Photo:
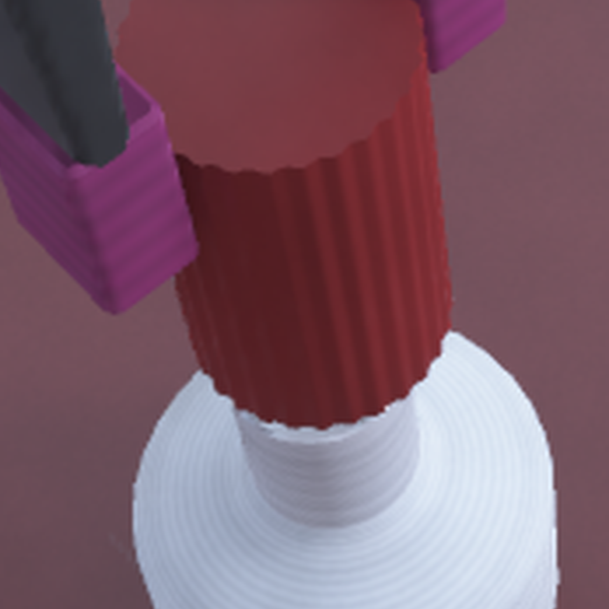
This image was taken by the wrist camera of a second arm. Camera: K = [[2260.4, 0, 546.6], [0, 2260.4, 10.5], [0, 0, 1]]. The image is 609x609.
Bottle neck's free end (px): [315, 359]
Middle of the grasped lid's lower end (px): [321, 312]
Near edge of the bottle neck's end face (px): [332, 439]
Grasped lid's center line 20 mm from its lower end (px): [290, 155]
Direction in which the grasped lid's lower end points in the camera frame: [0.02, 0.62, 0.79]
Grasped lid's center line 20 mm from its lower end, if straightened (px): [290, 155]
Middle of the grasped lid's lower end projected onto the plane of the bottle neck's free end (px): [334, 377]
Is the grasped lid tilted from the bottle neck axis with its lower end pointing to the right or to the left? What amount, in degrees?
0°
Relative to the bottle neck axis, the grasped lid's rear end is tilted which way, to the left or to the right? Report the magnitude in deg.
0°
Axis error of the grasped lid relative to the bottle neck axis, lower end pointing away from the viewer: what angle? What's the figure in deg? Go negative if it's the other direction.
0
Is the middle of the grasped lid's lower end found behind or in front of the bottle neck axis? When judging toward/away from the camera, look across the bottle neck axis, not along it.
In front
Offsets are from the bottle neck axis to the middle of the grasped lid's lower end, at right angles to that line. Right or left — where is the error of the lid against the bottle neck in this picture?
Right
